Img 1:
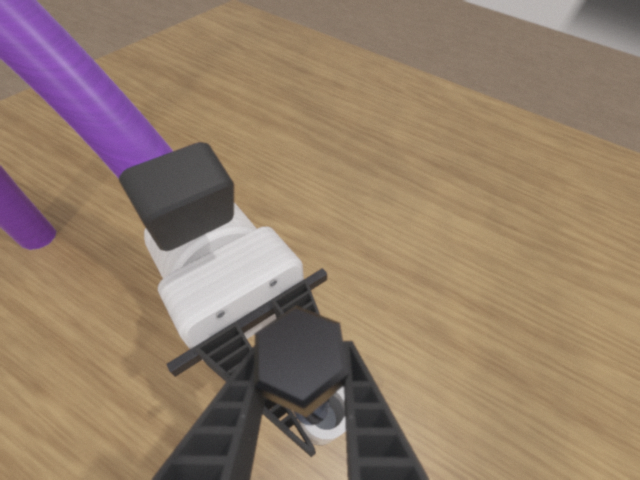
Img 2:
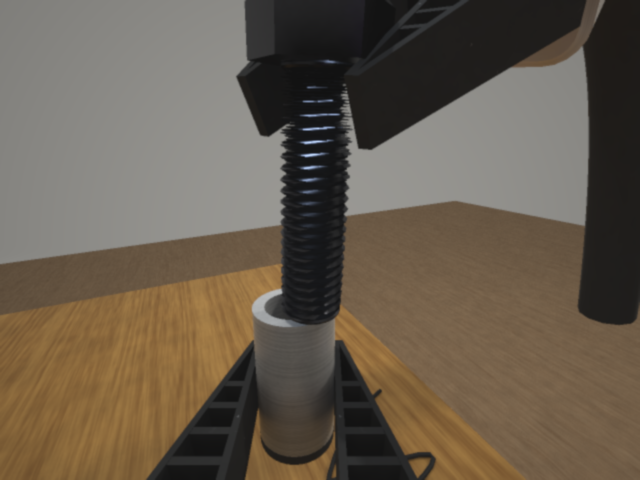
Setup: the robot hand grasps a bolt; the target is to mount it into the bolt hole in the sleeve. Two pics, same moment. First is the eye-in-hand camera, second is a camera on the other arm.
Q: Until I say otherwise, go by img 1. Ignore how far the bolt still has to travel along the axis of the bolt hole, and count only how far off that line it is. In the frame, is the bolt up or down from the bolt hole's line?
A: It's up from the line in the frame.

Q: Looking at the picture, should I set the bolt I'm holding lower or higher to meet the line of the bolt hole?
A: lower

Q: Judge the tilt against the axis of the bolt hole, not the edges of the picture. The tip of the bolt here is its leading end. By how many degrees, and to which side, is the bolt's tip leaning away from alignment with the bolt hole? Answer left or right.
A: 5 degrees, right

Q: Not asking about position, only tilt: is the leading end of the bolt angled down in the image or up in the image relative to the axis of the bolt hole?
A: Down

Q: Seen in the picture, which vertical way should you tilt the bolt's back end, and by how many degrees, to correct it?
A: Down, 3°
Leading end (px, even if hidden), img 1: [311, 405]
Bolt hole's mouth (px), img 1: [326, 408]
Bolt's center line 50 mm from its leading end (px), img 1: [303, 371]
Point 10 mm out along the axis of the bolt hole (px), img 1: [328, 405]
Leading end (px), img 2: [311, 308]
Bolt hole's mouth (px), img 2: [293, 304]
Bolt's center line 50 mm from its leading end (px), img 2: [317, 107]
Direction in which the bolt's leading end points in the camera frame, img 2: [-0.04, 0.93, 0.38]
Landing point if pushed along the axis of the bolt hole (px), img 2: [311, 313]
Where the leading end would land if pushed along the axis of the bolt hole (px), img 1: [311, 406]

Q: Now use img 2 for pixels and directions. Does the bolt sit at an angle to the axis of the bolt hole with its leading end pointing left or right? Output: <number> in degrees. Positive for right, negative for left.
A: -2

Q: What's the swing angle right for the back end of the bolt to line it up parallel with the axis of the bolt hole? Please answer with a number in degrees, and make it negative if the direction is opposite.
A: -2
